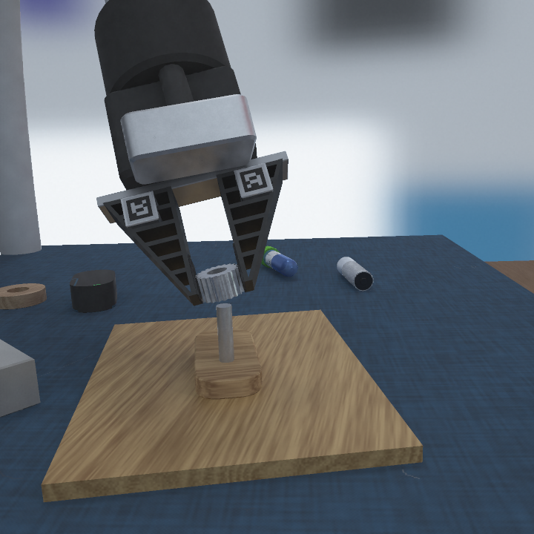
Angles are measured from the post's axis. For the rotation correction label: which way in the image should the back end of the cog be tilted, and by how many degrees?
Right, 11.3°
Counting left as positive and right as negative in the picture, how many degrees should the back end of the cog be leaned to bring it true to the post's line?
-11.3°
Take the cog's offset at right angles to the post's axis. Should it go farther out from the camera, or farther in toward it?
Farther out from the camera, 5 mm.
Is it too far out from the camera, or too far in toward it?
Too far in toward the camera, 5 mm.
